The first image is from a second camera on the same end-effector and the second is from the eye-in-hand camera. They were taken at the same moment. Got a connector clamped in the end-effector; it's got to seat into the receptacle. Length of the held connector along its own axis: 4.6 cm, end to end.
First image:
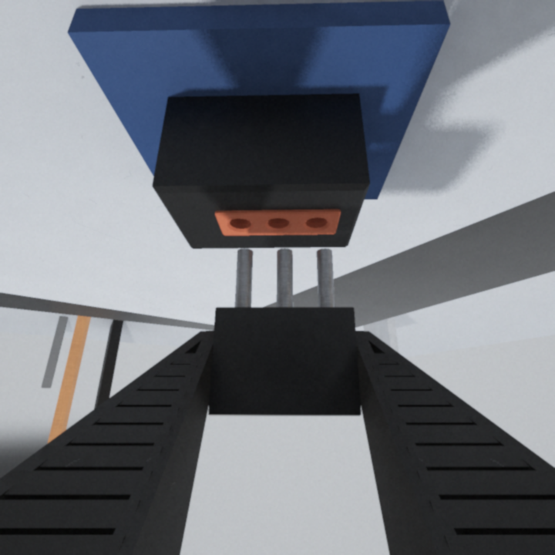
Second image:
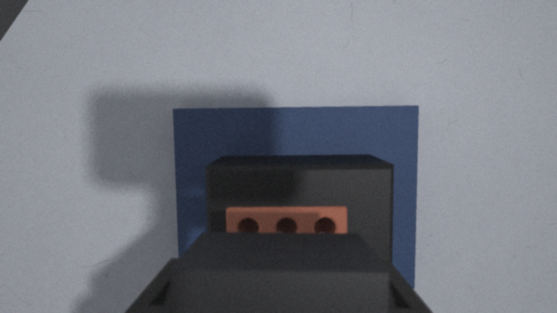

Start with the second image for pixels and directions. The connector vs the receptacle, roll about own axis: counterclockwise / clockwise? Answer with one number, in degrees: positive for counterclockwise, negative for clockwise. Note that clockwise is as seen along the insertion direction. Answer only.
-1.1
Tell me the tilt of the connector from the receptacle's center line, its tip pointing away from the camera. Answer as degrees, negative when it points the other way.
3.7
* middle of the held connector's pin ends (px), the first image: (284,251)
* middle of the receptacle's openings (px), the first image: (278,225)
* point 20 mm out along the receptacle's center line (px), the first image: (278,284)
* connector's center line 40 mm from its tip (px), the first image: (284,391)
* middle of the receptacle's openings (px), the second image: (286,228)
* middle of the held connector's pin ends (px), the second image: (280,239)
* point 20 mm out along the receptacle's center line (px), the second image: (287,251)
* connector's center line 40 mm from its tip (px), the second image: (279,295)
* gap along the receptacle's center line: 9.4 mm
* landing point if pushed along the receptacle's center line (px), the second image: (280,230)
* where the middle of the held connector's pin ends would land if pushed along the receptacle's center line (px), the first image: (284,224)
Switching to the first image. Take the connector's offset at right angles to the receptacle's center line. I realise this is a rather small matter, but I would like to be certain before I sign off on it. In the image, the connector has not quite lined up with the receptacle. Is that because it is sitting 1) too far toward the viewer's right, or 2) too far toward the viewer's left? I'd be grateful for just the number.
1
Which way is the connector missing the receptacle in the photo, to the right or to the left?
It's missing it to the right.
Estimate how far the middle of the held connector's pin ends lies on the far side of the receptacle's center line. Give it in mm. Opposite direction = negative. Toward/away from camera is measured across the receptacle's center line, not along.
-0.4
